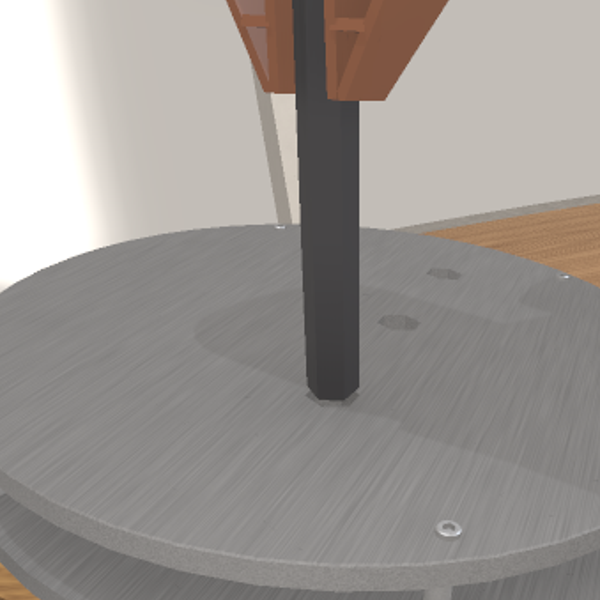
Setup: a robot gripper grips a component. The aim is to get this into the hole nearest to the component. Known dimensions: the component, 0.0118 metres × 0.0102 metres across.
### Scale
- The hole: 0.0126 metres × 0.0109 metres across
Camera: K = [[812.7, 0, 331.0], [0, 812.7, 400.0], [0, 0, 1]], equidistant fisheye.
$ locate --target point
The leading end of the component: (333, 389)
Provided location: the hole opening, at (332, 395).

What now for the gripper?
Tilt the component's rear end 4 deg right and 8 deg farther from the camera, pivoting on its leading end. Twist it 13 deg counterclockwise, as seen from its rear end. Shift the component 0.7 mm farther from the camera. Then slide it straight in.

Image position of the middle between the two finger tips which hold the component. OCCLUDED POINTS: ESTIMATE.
(324, 96)

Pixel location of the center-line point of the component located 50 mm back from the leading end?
(328, 176)

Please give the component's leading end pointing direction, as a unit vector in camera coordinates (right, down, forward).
[0.02, 0.81, 0.58]

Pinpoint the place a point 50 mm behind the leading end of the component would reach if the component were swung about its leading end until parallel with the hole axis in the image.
(346, 167)

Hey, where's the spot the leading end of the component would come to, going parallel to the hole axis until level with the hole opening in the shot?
(332, 396)
